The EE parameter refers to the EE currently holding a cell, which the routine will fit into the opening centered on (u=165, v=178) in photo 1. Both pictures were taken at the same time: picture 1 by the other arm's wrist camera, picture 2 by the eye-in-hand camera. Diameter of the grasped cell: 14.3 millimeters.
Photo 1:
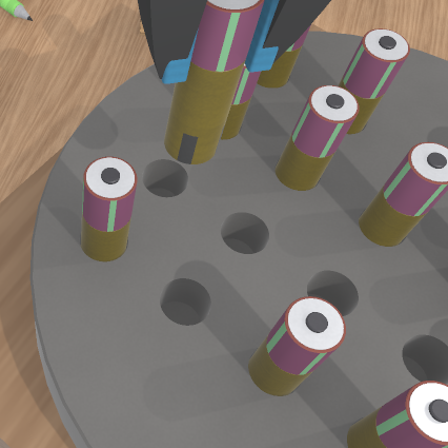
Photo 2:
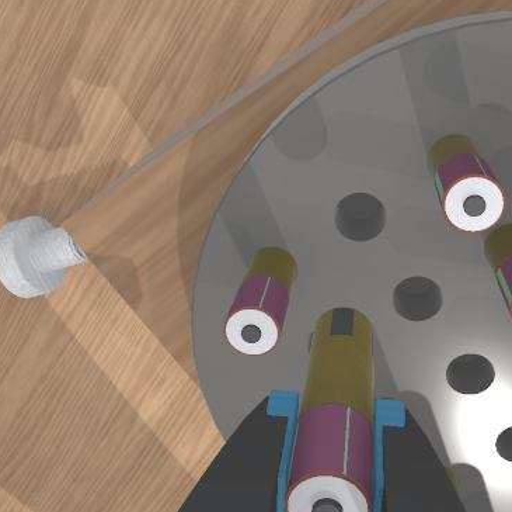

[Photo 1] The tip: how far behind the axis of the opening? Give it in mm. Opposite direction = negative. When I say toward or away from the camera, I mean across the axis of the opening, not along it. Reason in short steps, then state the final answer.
Photo 1: tip at (190, 143), opening at (165, 178)
Photo 2: tip at (343, 332), opening at (360, 217)
Let g be the gap along the axis, d the offset away from photo 1's camera, and s the offset to the right in photo 1
s ≈ 4.8 mm
In photo 1 it looks 10.3 mm out along the axis: 0.59 g + 0.81 d - 0.02 s = 10.3
In photo 2 it looks 27.5 mm out along the axis: 0.38 g - 0.81 d + 0.44 s = 27.5
Solving: g = 36.9 mm, d = -14.0 mm
=> -14.0

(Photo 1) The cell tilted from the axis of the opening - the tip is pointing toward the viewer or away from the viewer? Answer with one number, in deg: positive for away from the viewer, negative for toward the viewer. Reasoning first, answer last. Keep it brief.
Tip at (190, 143)
30 mm back along its center line: (212, 60)
If it were straight, that would be at (212, 60)
The difference has a component of 0.3 px toward the viewer
At about 3.19 px/mm, that's 0.3 / 3.19 = 0.1 mm
Its rear end leans asin(0.1 / 30) = 0° that way
=> 0

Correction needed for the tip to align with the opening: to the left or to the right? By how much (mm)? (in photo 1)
4.8 mm left

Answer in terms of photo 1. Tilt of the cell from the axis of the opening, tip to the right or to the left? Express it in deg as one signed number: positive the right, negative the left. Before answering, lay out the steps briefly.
Tip at (190, 143)
30 mm back along its center line: (212, 60)
If it were straight, that would be at (212, 60)
The difference has a component of 0.8 px to the left
At about 4.46 px/mm, that's 0.8 / 4.46 = 0.2 mm
Its rear end leans asin(0.2 / 30) = 0° that way
=> 0
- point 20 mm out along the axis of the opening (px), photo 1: (174, 139)
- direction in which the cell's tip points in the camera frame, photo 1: [-0.01, 0.49, 0.87]
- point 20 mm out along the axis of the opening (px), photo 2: (358, 247)
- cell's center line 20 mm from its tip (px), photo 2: (338, 387)
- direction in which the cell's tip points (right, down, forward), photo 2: [0.07, -0.32, 0.95]
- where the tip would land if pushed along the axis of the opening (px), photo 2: (349, 262)
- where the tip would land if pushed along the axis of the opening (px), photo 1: (171, 216)
